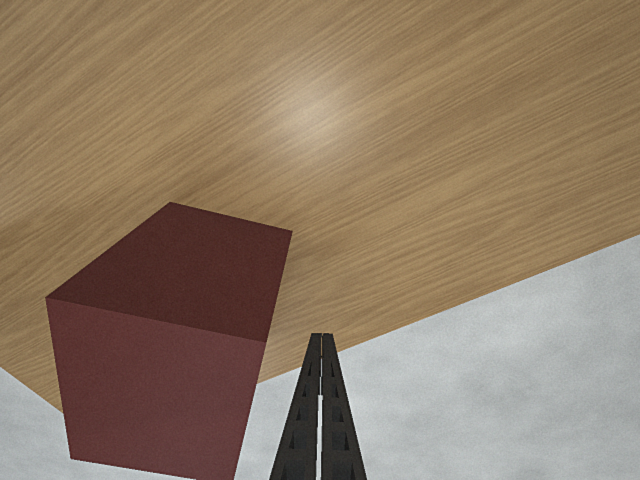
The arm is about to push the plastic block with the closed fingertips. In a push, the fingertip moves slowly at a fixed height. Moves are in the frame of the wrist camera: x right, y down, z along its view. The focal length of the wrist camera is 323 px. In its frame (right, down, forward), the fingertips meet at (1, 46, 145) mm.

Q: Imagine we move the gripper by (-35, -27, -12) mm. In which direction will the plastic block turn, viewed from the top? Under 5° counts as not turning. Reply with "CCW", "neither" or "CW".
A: CCW

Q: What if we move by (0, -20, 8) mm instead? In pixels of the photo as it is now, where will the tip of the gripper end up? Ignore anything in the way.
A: (321, 294)

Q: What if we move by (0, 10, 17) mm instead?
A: (321, 352)
